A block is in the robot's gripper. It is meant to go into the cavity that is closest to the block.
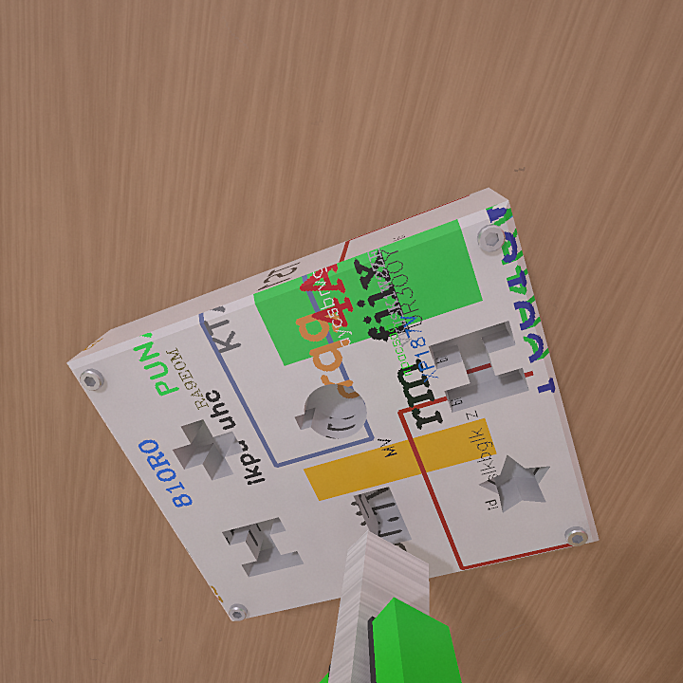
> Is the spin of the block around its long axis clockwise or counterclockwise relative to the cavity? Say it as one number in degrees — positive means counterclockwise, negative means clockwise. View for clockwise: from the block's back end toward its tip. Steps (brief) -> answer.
Across its tip, its midline runs from [357, 539] to [417, 572]
Matched to the cavity, that would run from [375, 531] to [400, 579]
So it's rolled about 36° counterclockwise
So: 36
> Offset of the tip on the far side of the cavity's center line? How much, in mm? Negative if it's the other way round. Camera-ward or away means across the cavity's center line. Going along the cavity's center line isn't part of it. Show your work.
Tip at [388, 556], cavity at [383, 518]
Gap along the axis ≈ 13.4 mm
Pushed straight in, it lands at [387, 516]
Its miss has a component of 1.5 px closer to the camera
Scale that way ≈ 3.03 px/mm
Offset = 1.5 / 3.03 = 0.5 mm
So: -0.5
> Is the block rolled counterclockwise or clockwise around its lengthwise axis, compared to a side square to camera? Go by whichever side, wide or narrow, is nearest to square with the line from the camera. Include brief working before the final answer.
Across its tip, its midline runs from [357, 539] to [417, 572]
Square to the camera, that would run from [352, 552] to [424, 560]
So it's rolled about 32° clockwise
So: clockwise
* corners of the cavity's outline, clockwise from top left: [353, 495], [388, 486], [411, 539], [377, 547]
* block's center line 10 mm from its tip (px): [385, 595]
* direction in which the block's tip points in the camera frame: [0.13, -0.49, 0.86]
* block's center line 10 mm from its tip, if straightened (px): [388, 592]
